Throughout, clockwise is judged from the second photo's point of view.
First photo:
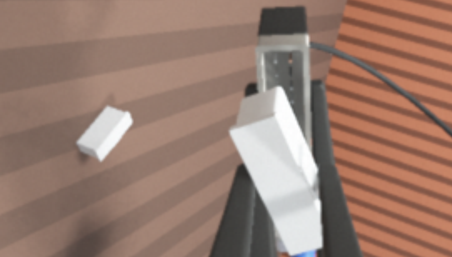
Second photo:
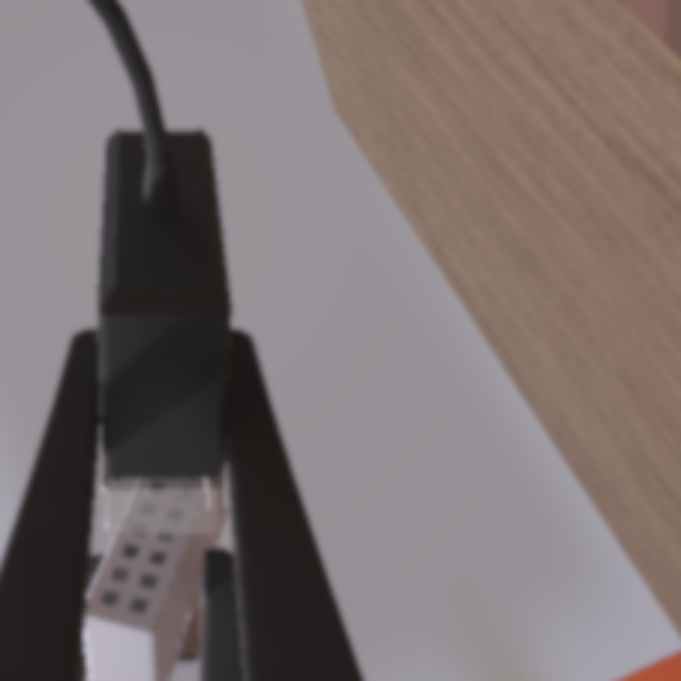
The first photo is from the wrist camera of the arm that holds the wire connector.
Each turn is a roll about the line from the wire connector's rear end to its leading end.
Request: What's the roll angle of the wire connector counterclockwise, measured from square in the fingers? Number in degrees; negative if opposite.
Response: -22
